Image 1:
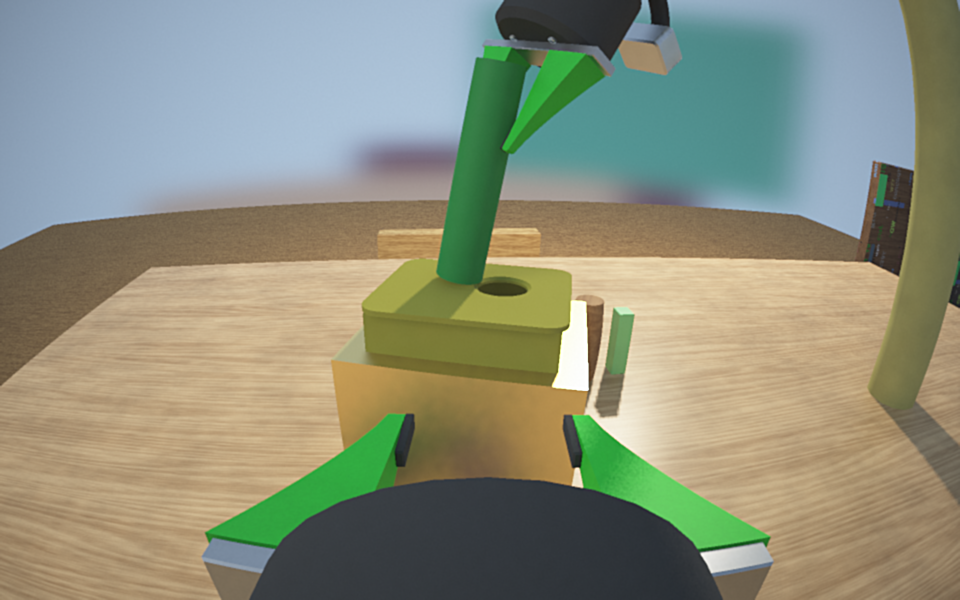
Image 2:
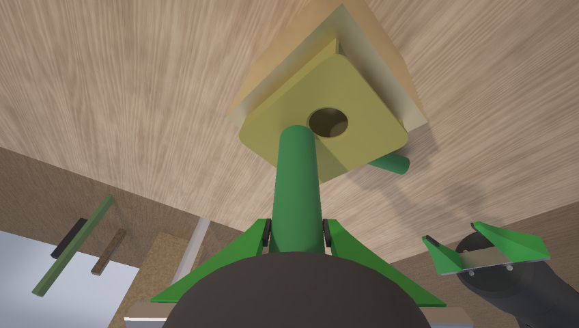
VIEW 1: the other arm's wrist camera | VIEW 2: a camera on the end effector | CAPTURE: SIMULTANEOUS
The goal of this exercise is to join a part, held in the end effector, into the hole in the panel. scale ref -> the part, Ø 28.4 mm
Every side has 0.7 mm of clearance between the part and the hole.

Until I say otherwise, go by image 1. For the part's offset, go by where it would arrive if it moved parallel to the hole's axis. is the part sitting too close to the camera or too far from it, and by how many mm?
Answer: too far from the camera, 10.1 mm
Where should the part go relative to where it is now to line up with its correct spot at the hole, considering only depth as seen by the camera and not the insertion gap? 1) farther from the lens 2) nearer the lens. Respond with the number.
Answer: 2
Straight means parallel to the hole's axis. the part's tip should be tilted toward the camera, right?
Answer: yes
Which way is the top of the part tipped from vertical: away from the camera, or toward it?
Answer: toward
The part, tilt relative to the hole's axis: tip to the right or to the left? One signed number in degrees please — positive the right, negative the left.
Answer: -10
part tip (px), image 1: (459, 275)
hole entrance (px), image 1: (502, 286)
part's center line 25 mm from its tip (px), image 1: (466, 235)
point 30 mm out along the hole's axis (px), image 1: (504, 236)
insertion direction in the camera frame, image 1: [-0.02, 0.93, 0.37]
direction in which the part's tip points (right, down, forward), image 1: [-0.19, 0.90, 0.39]
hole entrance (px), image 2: (328, 125)
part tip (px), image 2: (297, 140)
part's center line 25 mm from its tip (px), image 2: (297, 160)
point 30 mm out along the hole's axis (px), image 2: (326, 154)
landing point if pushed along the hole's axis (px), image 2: (297, 137)
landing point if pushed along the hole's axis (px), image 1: (459, 279)
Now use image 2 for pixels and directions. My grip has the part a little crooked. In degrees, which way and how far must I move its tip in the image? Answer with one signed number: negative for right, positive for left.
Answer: -7°
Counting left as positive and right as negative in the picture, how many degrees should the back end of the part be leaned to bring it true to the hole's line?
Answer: 7°
